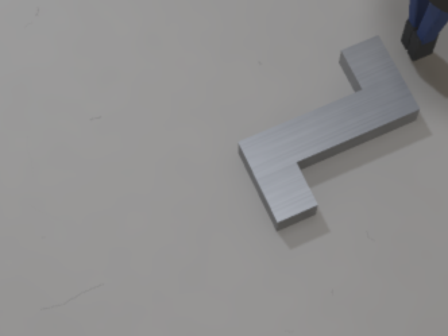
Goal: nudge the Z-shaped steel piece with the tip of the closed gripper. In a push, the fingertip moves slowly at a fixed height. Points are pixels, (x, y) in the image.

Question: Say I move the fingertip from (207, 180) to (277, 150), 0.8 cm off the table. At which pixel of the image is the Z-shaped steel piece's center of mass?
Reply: (328, 130)

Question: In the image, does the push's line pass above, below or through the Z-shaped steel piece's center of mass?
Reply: Through it

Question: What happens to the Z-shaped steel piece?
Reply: It slides along with almost no turn.
